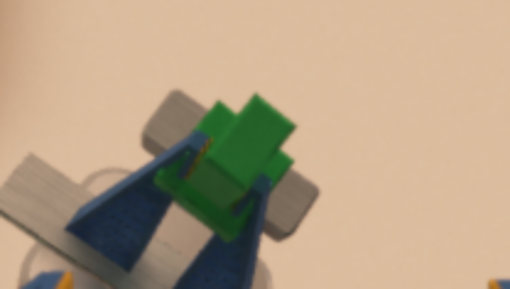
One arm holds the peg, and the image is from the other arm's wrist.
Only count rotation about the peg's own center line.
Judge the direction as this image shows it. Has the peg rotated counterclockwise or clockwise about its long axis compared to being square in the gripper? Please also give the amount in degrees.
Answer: Clockwise, 5°
